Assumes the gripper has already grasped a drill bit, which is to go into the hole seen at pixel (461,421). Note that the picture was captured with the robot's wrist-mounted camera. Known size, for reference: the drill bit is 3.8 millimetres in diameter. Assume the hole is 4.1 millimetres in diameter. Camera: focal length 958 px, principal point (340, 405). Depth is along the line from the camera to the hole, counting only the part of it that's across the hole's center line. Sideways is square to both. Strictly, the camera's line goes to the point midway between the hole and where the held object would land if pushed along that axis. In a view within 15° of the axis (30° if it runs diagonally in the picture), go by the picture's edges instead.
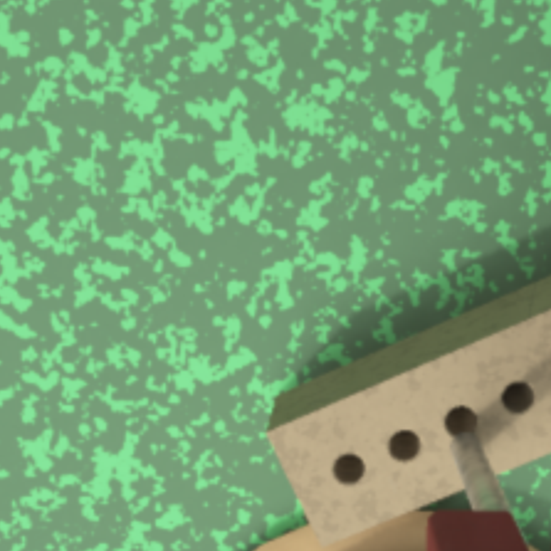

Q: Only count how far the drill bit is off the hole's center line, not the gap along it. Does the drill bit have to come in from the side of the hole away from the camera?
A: Yes
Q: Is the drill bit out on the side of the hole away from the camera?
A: Yes
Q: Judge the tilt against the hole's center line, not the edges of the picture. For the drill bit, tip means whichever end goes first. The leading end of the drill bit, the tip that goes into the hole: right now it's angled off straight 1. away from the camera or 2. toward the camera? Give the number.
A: 2
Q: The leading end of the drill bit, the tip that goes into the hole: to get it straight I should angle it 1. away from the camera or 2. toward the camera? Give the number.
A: 1
